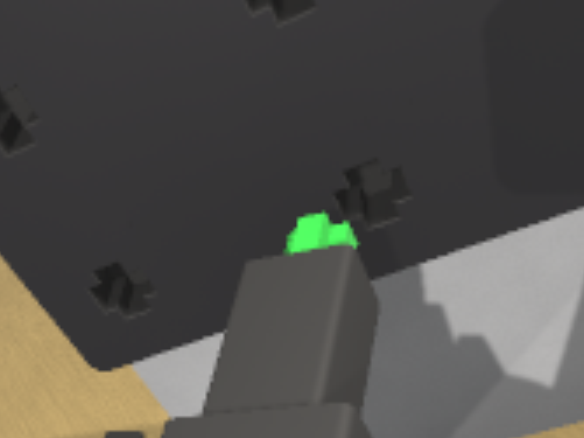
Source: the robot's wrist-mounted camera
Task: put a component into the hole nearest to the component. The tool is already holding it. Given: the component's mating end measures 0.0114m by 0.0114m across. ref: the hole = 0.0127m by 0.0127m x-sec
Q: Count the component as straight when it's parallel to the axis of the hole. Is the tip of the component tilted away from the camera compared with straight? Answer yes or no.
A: no
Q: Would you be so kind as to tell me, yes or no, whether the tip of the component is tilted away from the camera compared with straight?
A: No
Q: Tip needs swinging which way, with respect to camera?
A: Away from the camera.
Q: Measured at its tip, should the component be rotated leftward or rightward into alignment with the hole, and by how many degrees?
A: Leftward, 10°
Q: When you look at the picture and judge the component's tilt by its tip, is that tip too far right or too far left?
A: The tip is too far right.
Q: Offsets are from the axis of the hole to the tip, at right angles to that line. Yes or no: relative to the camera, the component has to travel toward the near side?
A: Yes
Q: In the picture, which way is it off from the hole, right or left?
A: left
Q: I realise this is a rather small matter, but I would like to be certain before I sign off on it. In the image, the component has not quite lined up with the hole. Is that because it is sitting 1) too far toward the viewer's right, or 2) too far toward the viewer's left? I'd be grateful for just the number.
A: 2
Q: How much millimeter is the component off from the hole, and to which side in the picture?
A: 8.9 mm to the left
